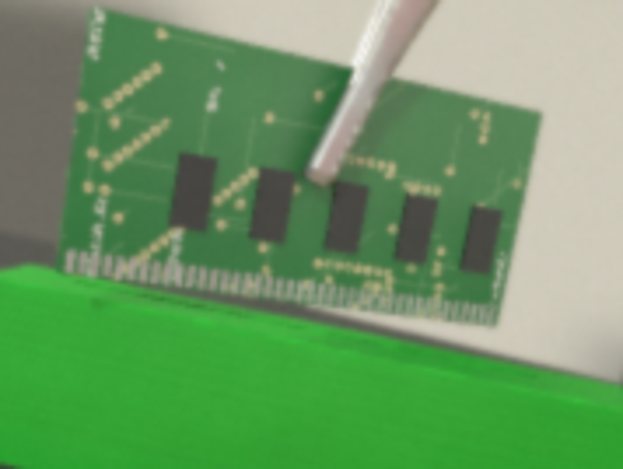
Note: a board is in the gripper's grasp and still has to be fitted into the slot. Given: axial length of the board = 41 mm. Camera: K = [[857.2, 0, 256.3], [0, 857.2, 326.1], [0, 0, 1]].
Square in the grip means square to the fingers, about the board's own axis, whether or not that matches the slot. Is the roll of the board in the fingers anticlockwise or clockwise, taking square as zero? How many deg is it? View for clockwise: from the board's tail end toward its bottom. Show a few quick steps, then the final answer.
Across its bottom, its midline runs from (68, 274) to (486, 326)
Square in the fingers, that would run from (70, 265) to (516, 338)
So it's rolled about 18° anticlockwise
Answer: Anticlockwise, 18°

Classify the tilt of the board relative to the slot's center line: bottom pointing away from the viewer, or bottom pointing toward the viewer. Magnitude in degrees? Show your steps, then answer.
If it were straight, the board would be seen about 80° from end-on
It's seen about 83° from end-on
Its tail end leans 83 - 80 = 3° away from the viewer, so its bottom points toward the viewer
Answer: Toward, 3°

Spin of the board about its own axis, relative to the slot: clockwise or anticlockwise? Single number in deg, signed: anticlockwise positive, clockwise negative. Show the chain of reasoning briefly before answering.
Across its bottom, its midline runs from (68, 274) to (486, 326)
Matched to the slot, that would run from (88, 261) to (528, 348)
So it's rolled about 33° anticlockwise
Answer: 33

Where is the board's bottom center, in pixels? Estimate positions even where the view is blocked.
(296, 302)

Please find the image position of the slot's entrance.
(293, 326)

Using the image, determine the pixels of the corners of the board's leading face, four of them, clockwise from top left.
(67, 273), (483, 325), (488, 326), (68, 274)

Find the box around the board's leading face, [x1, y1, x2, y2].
[67, 273, 488, 326]

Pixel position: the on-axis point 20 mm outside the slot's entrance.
(312, 214)

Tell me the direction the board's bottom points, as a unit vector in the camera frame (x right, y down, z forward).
[-0.17, 0.97, 0.15]

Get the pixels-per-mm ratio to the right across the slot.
5.6

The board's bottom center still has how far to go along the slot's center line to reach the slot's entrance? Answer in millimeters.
4.3 mm

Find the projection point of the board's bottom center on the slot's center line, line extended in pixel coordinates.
(297, 302)

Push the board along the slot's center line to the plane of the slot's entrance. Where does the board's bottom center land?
(292, 326)
